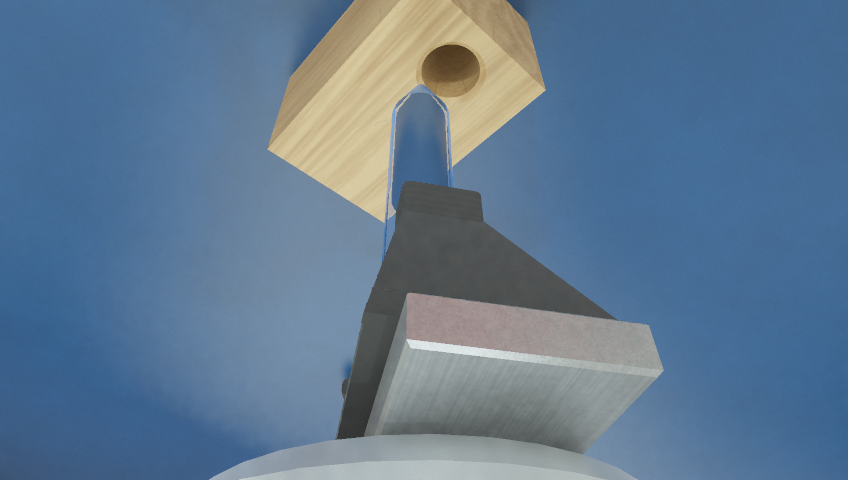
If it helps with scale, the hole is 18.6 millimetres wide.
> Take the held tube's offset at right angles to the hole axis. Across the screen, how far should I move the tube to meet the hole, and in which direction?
9 mm to the right
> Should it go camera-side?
No.
